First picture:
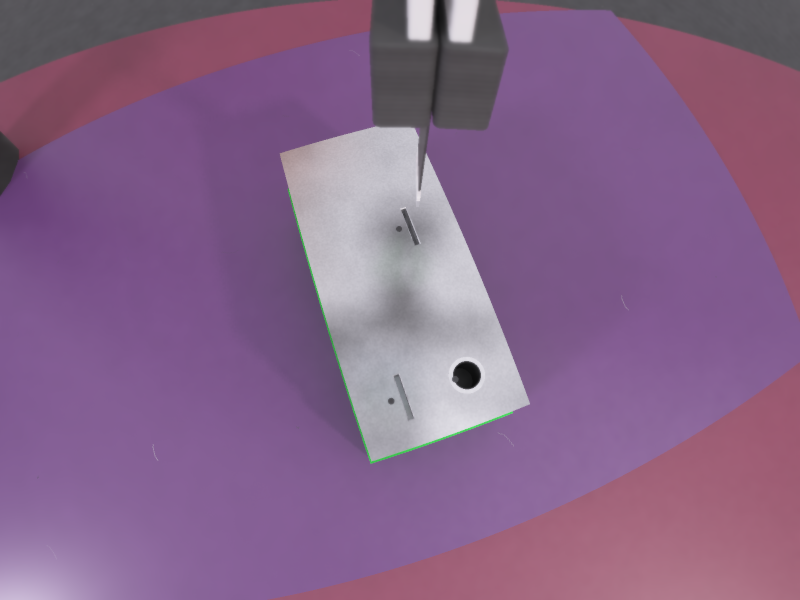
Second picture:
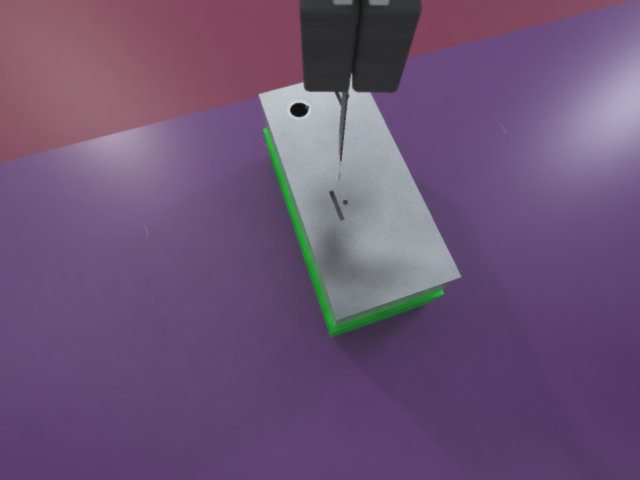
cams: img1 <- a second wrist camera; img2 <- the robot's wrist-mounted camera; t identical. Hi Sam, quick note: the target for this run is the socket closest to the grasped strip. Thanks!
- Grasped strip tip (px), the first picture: (417, 185)
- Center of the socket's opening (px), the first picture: (410, 226)
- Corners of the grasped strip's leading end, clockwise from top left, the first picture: (415, 164), (418, 164), (418, 206), (415, 206)
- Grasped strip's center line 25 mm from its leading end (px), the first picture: (422, 137)
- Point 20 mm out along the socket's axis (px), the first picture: (413, 195)
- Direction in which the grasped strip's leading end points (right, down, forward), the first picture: [0.00, 0.18, 0.98]
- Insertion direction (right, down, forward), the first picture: [-0.02, 0.29, 0.96]
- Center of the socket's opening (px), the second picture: (336, 205)
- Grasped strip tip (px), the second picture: (338, 165)
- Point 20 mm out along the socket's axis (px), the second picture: (338, 181)
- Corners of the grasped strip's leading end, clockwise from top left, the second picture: (336, 150), (339, 150), (340, 180), (337, 180)
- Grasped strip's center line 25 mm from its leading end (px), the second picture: (343, 108)
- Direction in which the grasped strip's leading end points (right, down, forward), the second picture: [-0.01, 0.45, 0.89]
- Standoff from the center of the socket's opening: 28 mm
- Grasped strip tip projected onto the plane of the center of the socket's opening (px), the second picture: (335, 201)
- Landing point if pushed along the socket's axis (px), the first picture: (411, 230)

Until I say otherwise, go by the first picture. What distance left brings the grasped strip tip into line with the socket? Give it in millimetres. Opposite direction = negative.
+1

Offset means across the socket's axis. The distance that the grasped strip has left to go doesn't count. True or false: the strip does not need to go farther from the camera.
False

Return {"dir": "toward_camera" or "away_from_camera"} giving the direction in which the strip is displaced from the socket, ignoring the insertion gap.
{"dir": "toward_camera"}

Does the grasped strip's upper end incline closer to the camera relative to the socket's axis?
Yes

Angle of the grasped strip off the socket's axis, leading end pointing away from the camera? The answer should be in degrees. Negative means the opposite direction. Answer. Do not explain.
+6

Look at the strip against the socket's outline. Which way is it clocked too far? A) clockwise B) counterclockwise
A

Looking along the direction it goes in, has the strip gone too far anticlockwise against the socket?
No

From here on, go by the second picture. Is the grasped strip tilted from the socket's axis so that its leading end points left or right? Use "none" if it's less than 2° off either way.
none

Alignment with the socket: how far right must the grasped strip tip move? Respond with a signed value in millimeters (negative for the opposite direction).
+1
